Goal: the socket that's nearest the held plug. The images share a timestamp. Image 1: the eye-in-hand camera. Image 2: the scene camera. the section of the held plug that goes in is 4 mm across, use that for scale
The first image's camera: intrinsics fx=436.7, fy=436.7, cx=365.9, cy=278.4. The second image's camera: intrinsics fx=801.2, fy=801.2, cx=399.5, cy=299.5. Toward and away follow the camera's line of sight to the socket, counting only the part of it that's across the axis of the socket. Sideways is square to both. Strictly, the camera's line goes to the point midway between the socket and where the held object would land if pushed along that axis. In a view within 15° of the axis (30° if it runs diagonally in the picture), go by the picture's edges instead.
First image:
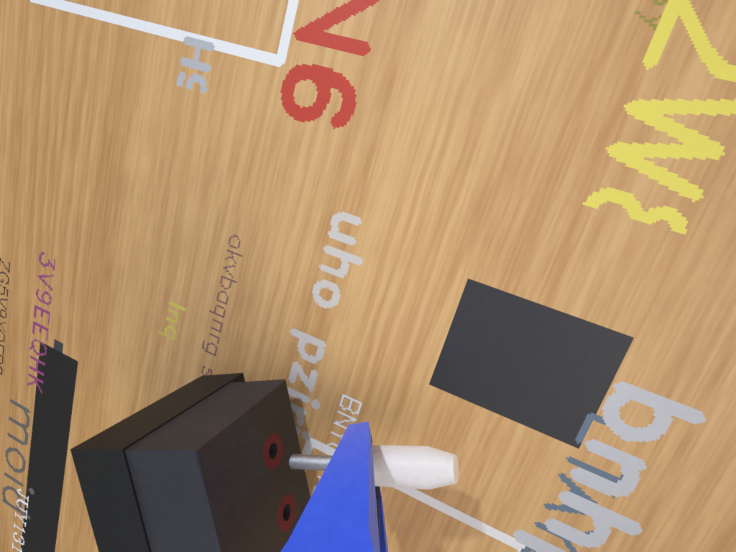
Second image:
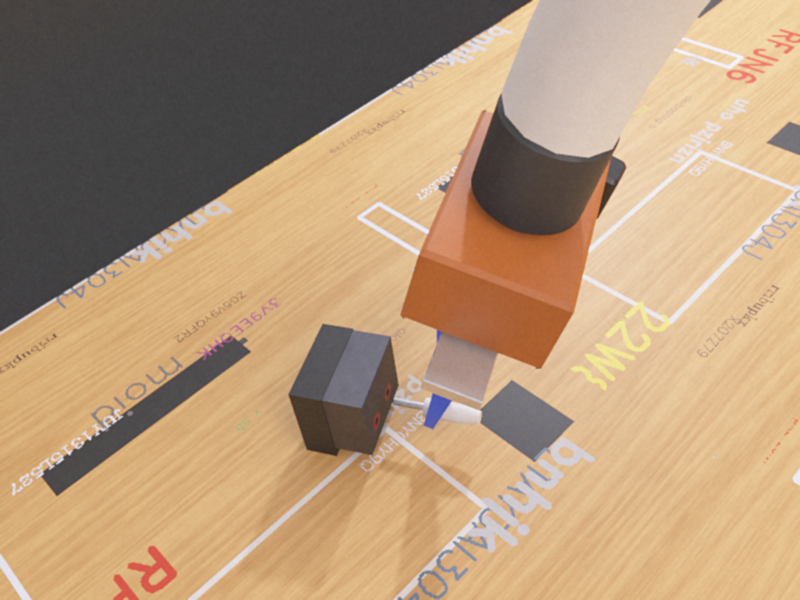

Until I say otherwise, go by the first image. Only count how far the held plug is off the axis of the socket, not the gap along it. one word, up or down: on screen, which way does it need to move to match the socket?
up

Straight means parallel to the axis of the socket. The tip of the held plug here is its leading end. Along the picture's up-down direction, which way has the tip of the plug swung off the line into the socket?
Upward

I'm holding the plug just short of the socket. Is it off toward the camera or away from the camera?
It's off away from the camera.

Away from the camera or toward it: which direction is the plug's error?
Away from the camera.
